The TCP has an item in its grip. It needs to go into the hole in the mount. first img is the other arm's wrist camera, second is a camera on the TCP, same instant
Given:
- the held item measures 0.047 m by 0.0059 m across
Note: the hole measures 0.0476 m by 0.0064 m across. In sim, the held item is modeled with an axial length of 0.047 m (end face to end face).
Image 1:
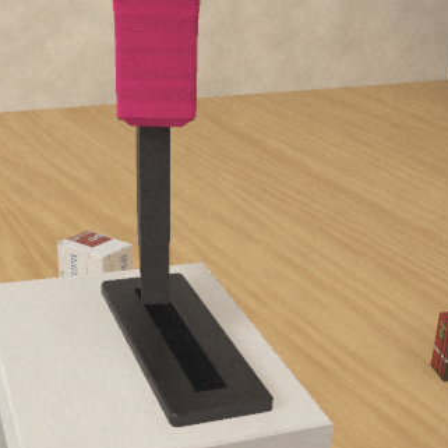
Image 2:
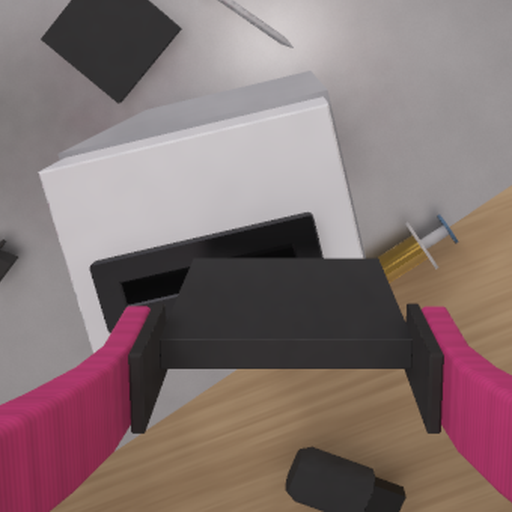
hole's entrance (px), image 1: x=177, y=332
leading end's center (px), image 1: x=151, y=259
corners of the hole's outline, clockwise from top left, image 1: x=136, y=289, x=161, y=286, x=228, y=385, x=197, y=390
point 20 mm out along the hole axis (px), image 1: x=178, y=248
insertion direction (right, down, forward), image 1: [-0.06, 0.88, 0.47]
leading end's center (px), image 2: x=286, y=268
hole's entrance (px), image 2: x=209, y=275
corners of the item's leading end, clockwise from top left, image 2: x=193, y=257, x=378, y=257, x=377, y=279, x=194, y=279
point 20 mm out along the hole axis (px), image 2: x=199, y=304
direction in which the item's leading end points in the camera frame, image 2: [0.00, -0.16, 0.99]
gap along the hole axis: 8.4 mm
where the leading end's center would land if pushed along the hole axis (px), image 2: x=286, y=258
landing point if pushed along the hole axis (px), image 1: x=152, y=292
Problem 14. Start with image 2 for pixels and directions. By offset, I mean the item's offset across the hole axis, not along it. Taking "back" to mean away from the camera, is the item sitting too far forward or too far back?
too far forward
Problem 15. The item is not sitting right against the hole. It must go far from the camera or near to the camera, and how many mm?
Far from the camera, by 8.2 mm.
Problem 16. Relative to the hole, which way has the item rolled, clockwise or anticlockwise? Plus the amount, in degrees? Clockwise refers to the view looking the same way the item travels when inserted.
clockwise, 13.3°
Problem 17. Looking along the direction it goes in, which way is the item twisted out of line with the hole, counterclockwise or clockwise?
It's twisted 13.3° clockwise out of line.
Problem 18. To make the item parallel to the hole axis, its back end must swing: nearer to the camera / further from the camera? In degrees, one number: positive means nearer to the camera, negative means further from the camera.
0.0
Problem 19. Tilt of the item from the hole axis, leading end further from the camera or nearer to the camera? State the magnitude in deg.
0.0°
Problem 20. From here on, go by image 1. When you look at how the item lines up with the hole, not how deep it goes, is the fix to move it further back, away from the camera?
No
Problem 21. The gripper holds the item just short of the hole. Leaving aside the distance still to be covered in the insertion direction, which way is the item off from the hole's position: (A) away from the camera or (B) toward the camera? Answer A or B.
A
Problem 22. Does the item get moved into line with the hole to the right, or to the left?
right
